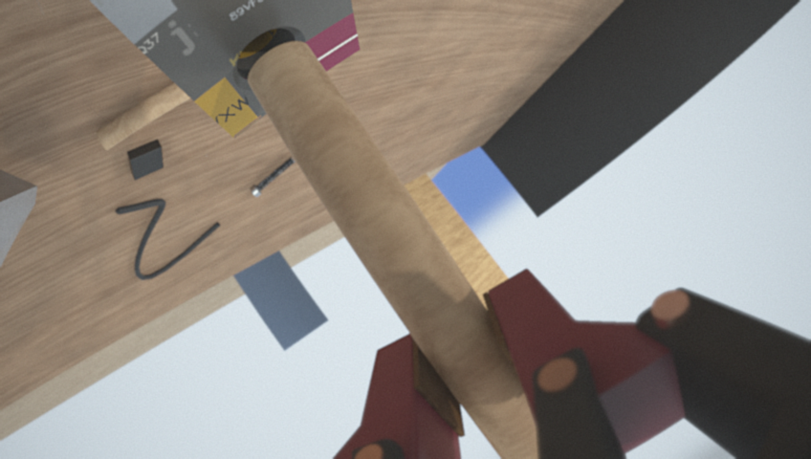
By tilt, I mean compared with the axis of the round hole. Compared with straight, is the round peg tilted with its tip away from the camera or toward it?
It's tilted with its tip toward the camera.
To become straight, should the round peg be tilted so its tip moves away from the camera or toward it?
It should be tilted so its tip moves away from the camera.
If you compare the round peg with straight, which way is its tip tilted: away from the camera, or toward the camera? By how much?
Toward the camera, 6 degrees
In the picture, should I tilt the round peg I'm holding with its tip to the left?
Yes
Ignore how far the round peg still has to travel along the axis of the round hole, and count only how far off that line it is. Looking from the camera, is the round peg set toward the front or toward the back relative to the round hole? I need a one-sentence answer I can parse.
It is set toward the front.
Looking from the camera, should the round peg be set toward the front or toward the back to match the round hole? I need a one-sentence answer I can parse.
It should be set toward the back.
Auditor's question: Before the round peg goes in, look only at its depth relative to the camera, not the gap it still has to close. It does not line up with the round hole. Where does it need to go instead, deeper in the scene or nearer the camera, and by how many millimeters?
Deeper in the scene, 4 mm
